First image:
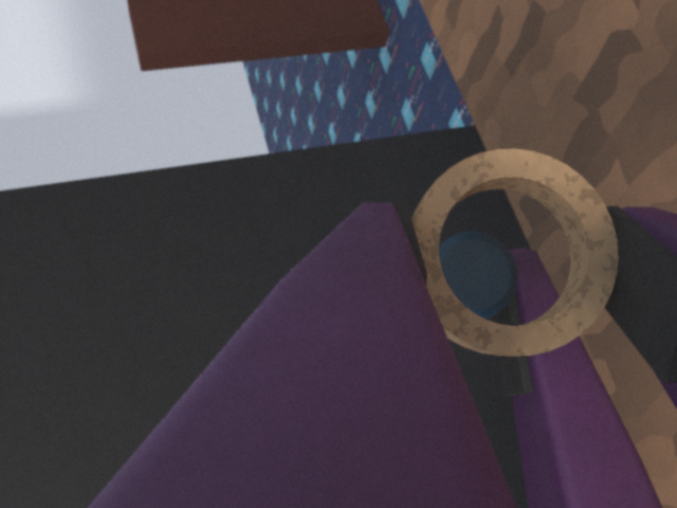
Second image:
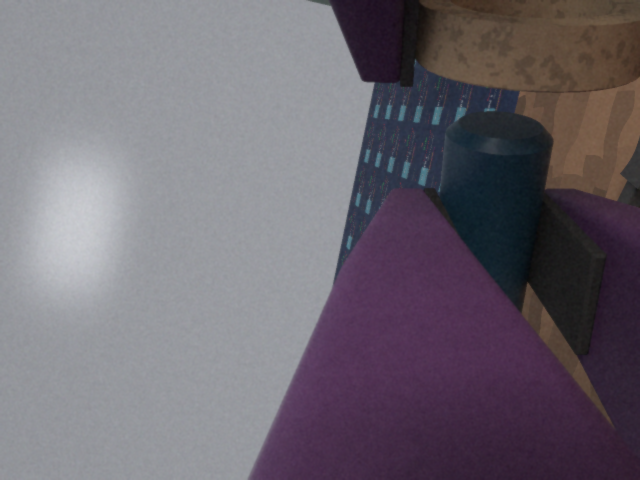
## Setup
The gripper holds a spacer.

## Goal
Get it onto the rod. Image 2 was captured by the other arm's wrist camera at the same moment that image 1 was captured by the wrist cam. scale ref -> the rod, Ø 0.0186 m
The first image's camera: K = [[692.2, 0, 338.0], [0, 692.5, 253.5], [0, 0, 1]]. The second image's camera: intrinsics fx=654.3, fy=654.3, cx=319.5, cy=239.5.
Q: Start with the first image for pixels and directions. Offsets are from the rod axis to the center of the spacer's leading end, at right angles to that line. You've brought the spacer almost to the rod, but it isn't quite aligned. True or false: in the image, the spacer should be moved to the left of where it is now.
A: True

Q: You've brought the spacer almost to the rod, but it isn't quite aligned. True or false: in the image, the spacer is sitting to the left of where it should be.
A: False

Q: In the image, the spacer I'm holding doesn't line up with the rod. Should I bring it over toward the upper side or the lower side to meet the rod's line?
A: lower

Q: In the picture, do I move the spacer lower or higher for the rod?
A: Move it lower in the picture.
